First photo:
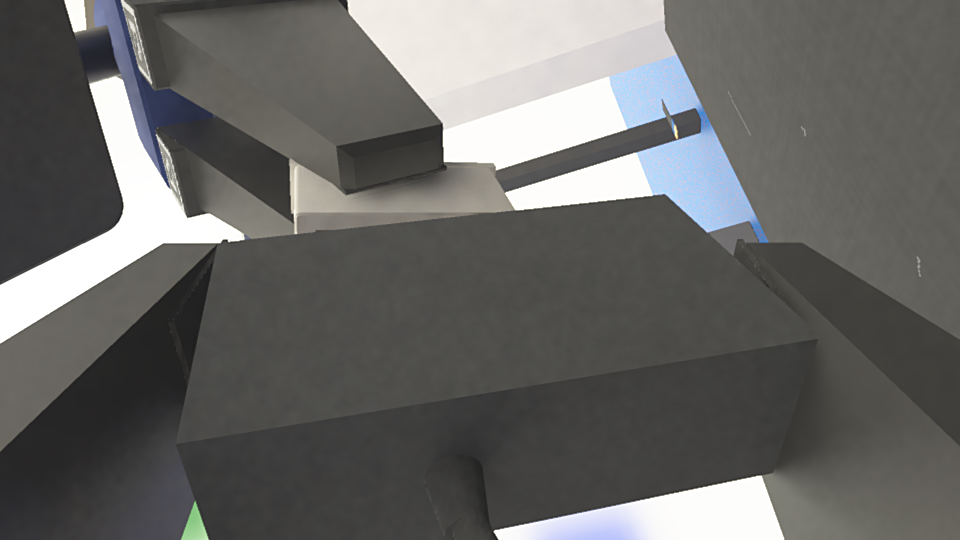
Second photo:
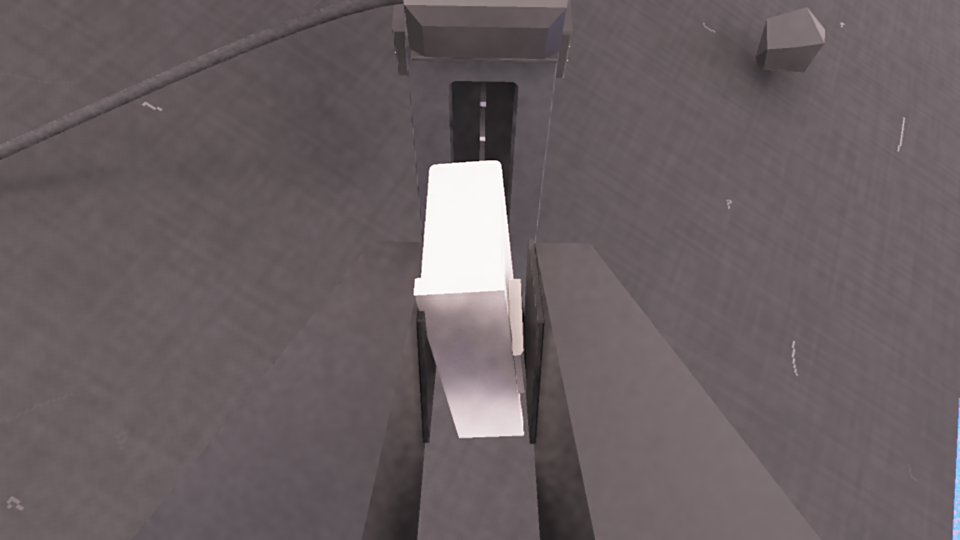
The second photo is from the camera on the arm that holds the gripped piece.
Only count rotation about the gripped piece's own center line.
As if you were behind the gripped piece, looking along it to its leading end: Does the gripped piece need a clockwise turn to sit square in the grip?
Yes
